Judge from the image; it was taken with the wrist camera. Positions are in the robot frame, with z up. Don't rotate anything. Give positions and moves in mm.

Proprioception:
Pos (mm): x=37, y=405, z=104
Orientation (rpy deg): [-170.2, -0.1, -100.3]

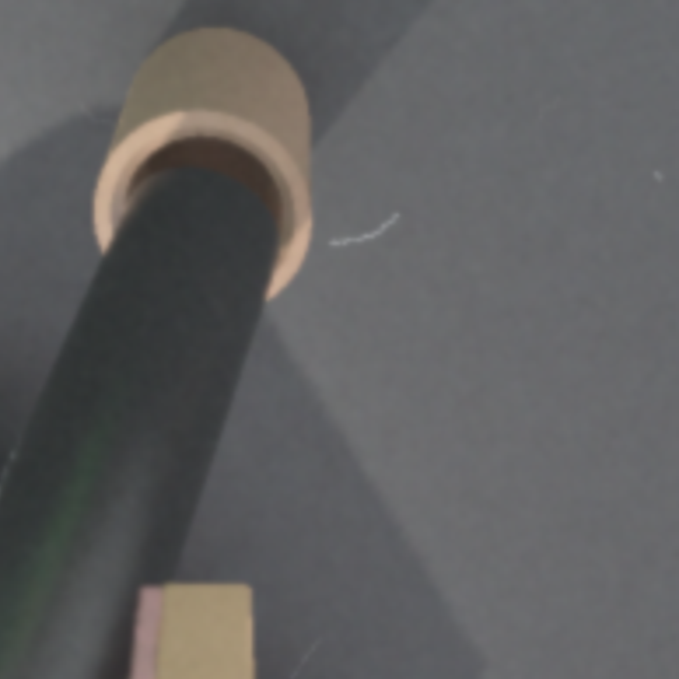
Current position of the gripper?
x=37, y=405, z=104
